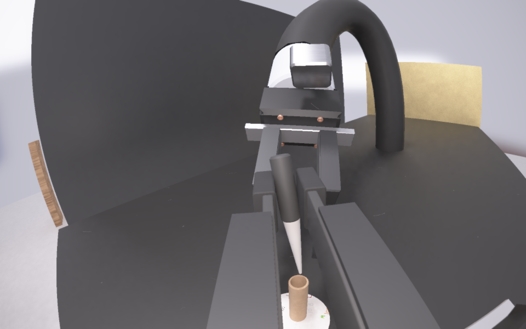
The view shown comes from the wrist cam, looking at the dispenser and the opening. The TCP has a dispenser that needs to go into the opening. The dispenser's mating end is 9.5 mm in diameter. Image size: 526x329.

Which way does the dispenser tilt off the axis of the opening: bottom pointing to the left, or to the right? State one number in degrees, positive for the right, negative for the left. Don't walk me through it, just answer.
8
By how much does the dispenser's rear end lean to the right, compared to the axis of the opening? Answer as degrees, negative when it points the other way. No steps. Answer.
-8
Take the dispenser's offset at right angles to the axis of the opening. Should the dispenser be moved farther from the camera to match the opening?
No
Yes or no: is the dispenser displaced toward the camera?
No
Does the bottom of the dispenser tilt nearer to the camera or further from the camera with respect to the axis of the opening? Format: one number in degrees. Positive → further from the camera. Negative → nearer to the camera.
-11
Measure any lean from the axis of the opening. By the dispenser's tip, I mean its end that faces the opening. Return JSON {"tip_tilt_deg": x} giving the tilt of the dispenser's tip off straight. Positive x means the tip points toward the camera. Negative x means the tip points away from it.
{"tip_tilt_deg": 11}
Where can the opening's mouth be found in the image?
(298, 281)
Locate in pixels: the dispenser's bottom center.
(300, 272)
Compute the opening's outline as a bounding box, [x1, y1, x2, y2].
[290, 275, 306, 287]
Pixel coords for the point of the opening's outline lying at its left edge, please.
(290, 281)
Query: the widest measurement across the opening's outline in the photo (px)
16
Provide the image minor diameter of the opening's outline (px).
12
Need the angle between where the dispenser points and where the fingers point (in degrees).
101
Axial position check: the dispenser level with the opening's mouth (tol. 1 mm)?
No
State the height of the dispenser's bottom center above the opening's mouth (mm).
5.2
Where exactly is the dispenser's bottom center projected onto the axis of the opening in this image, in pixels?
(298, 276)
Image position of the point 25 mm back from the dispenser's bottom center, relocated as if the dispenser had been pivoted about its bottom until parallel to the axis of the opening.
(300, 242)
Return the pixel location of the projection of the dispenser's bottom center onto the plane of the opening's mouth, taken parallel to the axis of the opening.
(300, 278)
